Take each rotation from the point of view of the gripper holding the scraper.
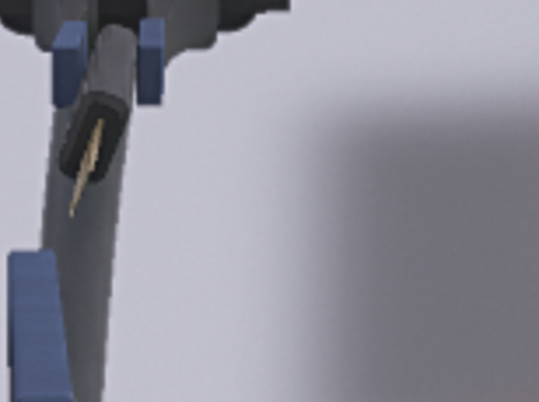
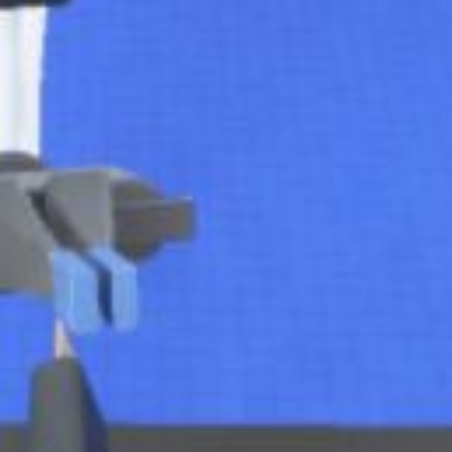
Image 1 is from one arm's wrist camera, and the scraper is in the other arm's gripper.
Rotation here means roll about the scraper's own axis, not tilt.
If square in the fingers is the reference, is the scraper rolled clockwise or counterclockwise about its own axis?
Counterclockwise
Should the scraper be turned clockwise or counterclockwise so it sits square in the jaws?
Clockwise
